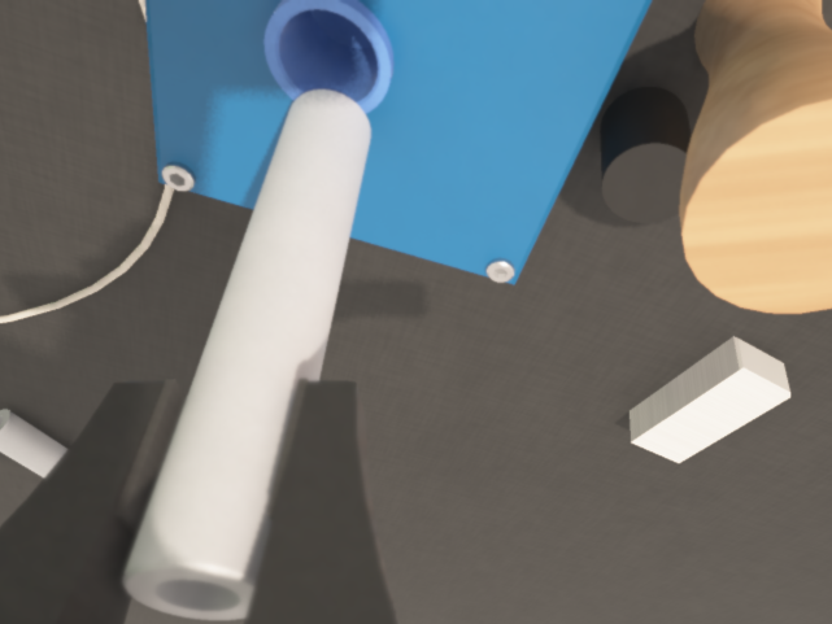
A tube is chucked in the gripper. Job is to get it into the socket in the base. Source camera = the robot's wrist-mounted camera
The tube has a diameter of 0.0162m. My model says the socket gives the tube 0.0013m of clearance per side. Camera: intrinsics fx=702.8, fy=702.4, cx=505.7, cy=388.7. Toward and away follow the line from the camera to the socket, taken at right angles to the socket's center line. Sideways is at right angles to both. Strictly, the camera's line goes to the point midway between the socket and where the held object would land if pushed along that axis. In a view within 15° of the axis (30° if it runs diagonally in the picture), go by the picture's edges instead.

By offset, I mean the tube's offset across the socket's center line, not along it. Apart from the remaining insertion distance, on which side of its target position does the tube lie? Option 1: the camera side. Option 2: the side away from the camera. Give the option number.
2
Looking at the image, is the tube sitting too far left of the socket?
No
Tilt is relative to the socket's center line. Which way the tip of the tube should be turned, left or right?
It should be turned to the right.
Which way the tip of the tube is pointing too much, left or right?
It points too much to the left.
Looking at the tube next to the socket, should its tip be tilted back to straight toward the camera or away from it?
Its tip should be tilted back toward the camera.
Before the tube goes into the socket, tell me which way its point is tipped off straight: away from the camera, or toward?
Away
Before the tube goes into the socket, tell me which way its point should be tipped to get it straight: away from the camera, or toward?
Toward
